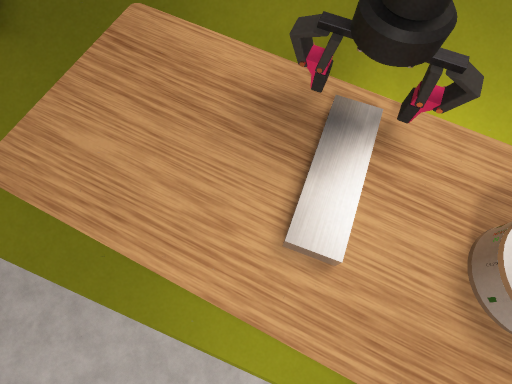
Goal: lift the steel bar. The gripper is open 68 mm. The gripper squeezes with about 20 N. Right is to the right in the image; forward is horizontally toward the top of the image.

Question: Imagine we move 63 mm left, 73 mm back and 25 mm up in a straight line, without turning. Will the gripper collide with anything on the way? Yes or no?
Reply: No
